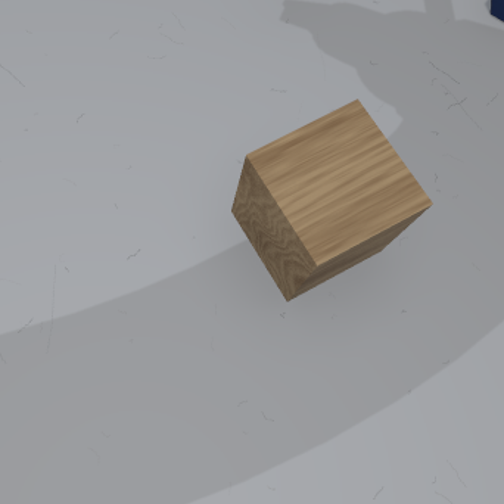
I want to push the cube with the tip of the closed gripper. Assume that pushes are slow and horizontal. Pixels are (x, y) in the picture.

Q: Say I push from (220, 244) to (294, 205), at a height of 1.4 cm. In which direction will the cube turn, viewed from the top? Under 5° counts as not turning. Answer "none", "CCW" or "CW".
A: CW
